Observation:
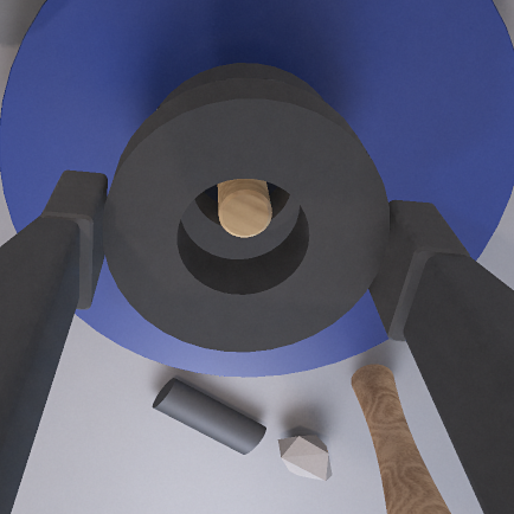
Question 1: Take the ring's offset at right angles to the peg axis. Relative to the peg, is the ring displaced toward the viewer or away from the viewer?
Toward the viewer
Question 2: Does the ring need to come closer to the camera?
No.
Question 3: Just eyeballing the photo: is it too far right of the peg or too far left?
It's too far left.
